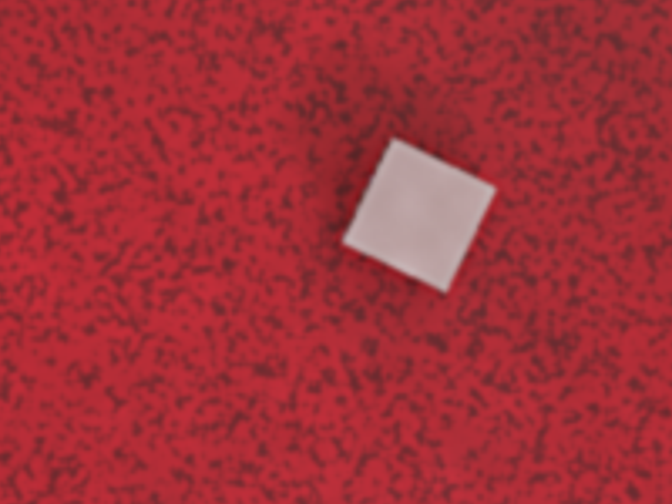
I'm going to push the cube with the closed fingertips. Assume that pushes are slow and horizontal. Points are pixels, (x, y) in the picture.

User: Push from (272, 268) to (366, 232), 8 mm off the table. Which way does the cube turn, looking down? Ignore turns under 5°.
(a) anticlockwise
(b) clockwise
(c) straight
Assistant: c
